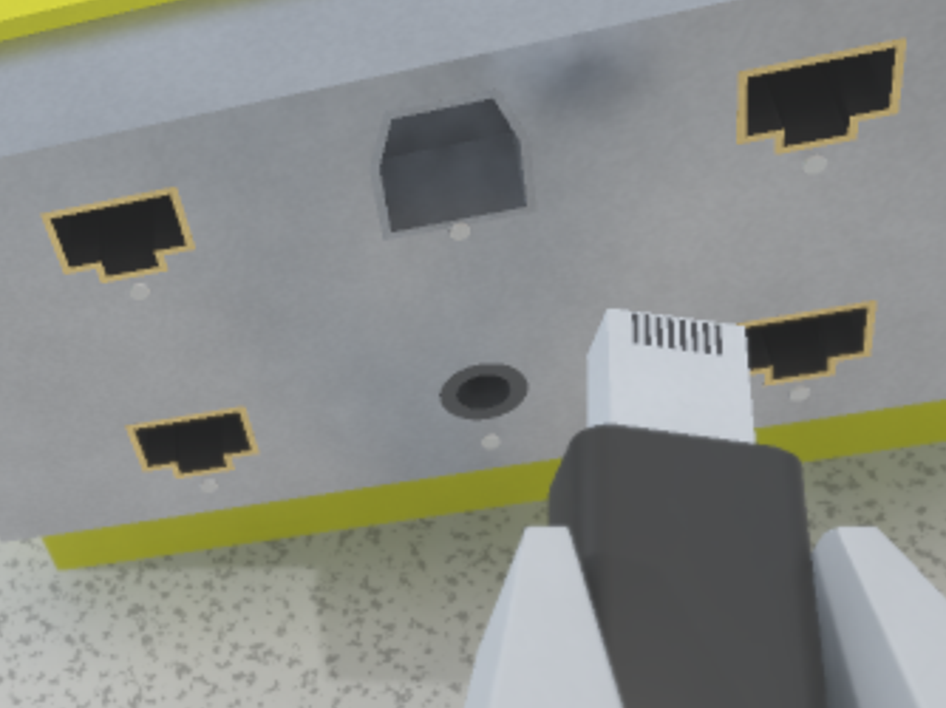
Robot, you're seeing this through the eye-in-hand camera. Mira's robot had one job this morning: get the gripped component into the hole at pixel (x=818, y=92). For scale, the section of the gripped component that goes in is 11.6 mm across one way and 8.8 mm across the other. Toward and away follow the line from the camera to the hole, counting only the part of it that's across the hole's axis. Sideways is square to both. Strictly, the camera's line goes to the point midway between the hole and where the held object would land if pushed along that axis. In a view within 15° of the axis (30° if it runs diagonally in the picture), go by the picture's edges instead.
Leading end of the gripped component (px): [663, 339]
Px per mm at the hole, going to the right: 12.6
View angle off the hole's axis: 44°
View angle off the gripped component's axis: 49°
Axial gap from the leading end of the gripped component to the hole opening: 18.5 mm
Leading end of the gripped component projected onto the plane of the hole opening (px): [625, 196]

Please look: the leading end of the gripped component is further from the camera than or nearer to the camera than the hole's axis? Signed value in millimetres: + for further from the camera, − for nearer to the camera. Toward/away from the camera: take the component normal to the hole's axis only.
4.4

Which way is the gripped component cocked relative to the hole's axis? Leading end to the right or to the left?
Right

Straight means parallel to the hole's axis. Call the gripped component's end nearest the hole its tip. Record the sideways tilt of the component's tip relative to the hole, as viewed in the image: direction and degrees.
Right, 8°

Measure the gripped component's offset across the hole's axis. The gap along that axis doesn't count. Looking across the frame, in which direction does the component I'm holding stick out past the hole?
To the left.

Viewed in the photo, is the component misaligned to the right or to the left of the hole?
Left

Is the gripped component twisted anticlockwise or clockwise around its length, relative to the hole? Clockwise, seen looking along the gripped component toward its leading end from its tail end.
Clockwise
